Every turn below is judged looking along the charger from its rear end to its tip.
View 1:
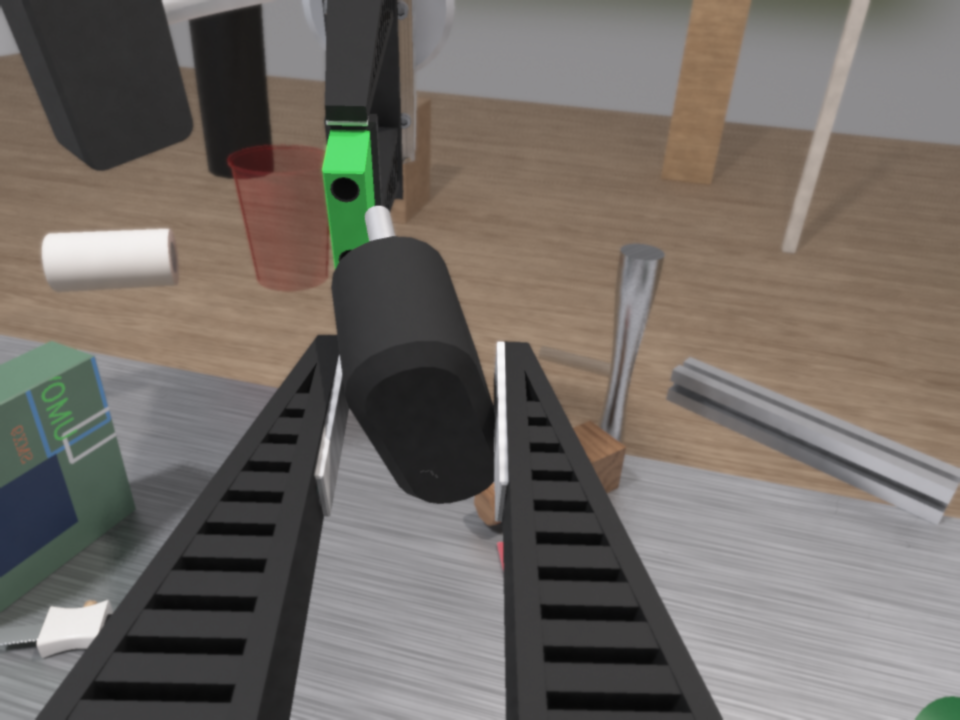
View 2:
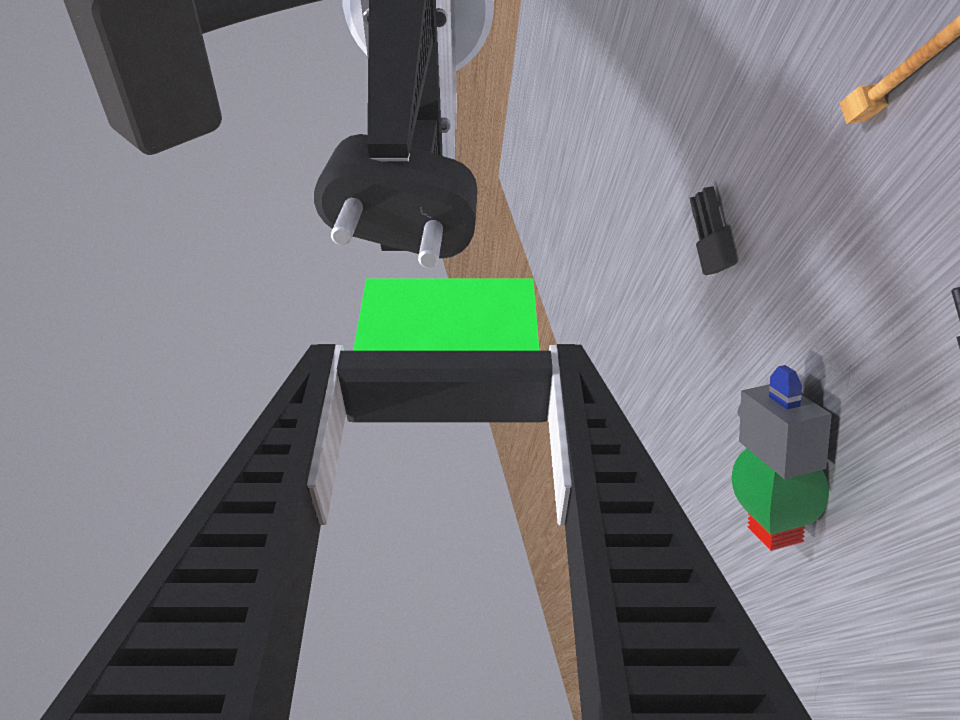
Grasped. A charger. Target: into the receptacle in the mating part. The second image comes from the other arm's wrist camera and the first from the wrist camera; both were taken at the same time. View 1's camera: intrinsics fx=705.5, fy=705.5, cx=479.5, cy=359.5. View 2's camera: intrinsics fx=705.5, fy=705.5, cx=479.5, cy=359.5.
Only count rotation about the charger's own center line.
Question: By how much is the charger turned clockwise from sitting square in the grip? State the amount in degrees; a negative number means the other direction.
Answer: -15.8

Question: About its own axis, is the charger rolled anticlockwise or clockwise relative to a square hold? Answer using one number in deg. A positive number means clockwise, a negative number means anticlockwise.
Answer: -15.8
